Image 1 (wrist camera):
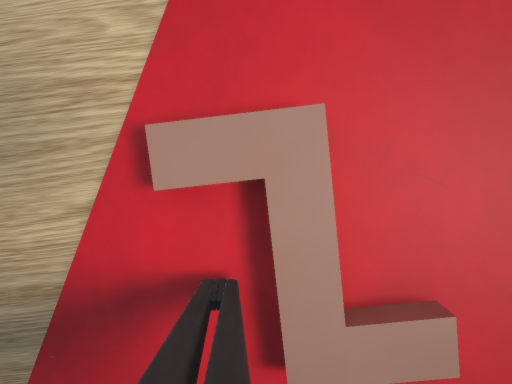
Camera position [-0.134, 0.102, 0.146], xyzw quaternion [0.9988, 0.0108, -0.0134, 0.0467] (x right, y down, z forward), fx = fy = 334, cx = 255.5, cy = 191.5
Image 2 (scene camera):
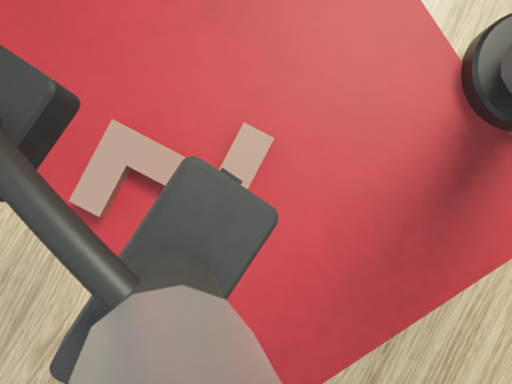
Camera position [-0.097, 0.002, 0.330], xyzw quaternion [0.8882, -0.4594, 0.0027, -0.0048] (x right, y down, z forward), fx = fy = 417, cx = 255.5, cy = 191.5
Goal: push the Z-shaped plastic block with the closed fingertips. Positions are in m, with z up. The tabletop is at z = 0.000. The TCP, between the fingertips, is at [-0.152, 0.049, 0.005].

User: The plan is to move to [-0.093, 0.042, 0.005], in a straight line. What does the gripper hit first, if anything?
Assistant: The Z-shaped plastic block

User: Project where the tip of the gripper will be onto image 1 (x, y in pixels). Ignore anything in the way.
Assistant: [357, 301]

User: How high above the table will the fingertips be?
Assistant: 0.005 m
